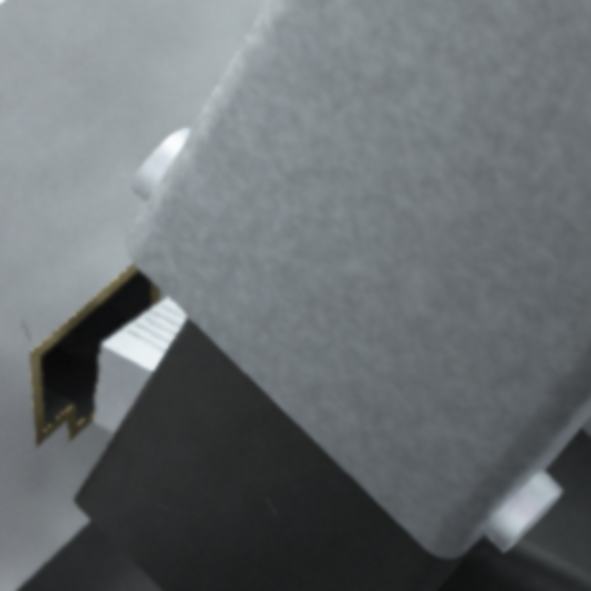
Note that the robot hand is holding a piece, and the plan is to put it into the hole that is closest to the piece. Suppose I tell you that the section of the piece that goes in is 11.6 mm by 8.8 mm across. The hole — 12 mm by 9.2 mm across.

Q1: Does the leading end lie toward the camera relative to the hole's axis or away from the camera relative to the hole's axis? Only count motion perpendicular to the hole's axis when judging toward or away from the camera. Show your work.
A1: Leading end at (147, 344), hole at (97, 343)
Gap along the axis ≈ 2.5 mm
Pushed straight in, it lands at (118, 330)
Its miss has a component of 12.7 px away from the camera
Scale that way ≈ 6.88 px/mm
Offset = 12.7 / 6.88 = 1.8 mm
=> Away

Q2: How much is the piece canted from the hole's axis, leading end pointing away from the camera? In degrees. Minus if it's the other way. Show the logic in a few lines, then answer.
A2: If it were straight, the piece would be seen about 63° from end-on
It's seen about 64° from end-on
Its back end leans 64 - 63 = 1° away from the camera, so its leading end points toward the camera
=> -1

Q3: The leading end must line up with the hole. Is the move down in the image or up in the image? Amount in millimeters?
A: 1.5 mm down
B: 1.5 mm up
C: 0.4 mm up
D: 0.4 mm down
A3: A

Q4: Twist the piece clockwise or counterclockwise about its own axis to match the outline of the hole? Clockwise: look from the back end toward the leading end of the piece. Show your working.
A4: Across its leading end, its midline runs from (141, 395) to (153, 292)
Matched to the hole, that would run from (147, 389) to (146, 298)
So it's rolled about 9° clockwise
=> Counterclockwise
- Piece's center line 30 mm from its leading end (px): (515, 535)
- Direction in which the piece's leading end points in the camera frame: [-0.85, -0.41, 0.34]
